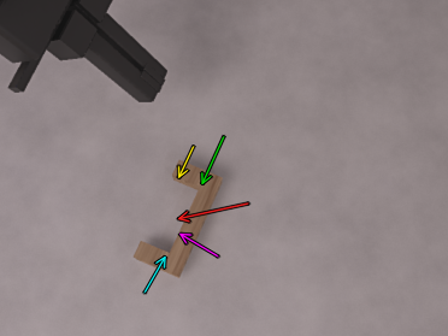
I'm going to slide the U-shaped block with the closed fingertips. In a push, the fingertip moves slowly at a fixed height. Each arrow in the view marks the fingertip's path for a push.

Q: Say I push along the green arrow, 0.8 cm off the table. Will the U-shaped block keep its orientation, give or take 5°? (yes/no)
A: yes
